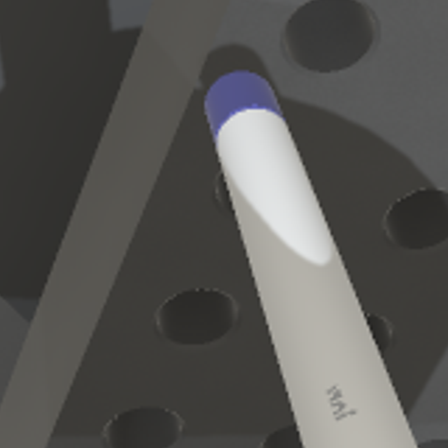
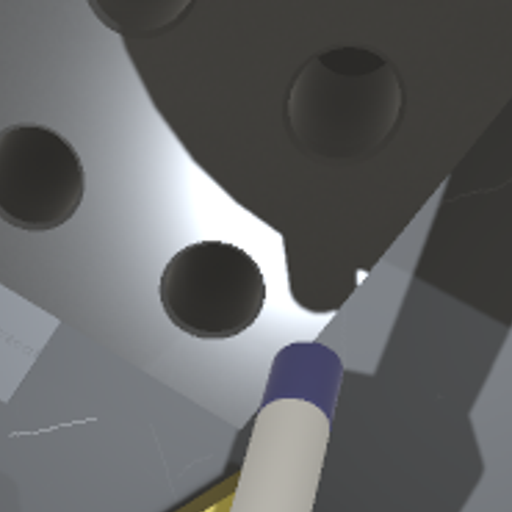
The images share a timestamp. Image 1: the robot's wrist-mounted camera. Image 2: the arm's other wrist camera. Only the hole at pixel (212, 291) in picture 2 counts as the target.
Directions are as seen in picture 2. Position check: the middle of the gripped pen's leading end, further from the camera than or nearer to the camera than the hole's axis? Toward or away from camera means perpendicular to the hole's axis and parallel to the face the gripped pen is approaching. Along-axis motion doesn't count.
Further
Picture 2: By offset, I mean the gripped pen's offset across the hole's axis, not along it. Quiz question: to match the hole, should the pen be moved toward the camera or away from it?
Toward it
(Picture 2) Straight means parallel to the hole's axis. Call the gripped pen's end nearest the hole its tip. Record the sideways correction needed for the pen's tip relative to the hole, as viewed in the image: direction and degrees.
Left, 2°
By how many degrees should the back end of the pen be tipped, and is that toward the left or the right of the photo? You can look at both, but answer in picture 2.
2°, toward the right.
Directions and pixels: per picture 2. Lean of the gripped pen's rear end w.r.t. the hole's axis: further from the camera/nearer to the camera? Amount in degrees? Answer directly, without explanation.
Further, 10°
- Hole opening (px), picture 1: (330, 37)
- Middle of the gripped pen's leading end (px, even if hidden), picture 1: (238, 100)
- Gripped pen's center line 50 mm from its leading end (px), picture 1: (304, 288)
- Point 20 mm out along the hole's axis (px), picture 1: (354, 111)
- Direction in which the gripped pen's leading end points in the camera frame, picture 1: [-0.30, -0.48, 0.83]
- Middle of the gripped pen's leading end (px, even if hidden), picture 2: (308, 365)
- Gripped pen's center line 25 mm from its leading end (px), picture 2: (277, 484)
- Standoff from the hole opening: 15.3 mm
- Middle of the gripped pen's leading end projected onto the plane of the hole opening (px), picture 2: (316, 315)
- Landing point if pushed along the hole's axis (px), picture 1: (227, 43)
